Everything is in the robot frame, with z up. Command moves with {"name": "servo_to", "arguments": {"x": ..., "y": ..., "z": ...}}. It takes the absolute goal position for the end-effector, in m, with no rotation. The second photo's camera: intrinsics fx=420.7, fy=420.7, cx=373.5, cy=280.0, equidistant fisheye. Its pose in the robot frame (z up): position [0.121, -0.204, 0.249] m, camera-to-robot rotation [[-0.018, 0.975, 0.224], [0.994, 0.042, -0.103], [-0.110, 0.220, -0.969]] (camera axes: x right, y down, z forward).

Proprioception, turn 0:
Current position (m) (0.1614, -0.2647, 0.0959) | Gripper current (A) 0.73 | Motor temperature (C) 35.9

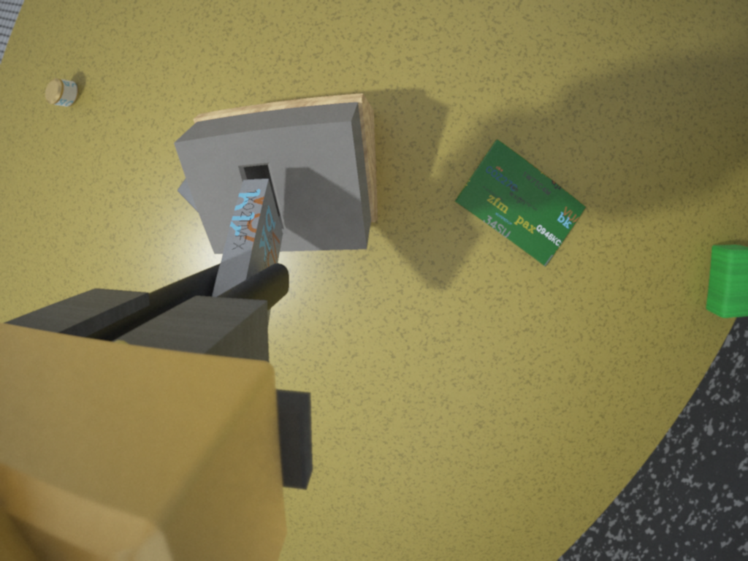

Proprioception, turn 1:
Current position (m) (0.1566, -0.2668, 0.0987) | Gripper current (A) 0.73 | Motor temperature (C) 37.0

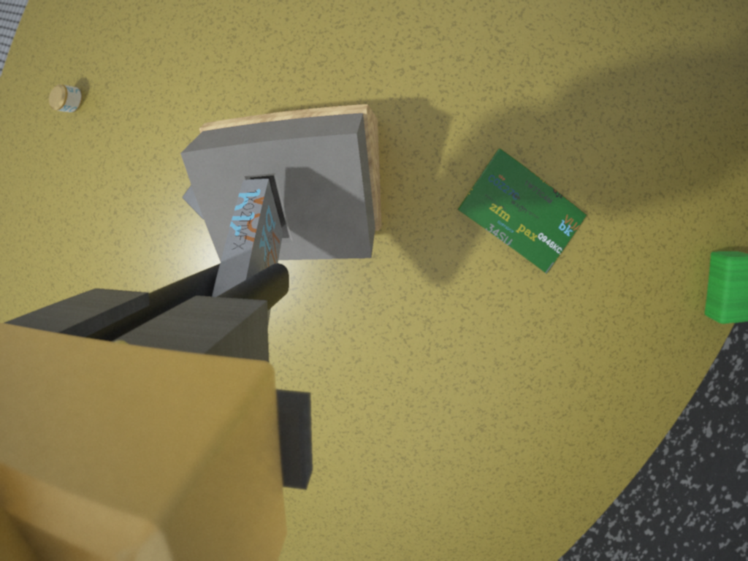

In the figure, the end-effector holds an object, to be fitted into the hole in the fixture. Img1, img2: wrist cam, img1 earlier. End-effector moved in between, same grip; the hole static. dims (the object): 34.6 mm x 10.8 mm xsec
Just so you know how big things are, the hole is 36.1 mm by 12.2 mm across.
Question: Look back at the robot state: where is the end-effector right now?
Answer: (0.1566, -0.2668, 0.0987)

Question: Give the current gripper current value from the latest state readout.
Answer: 0.73 A

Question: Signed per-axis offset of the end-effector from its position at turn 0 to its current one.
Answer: (-0.0048, -0.0021, 0.0028)
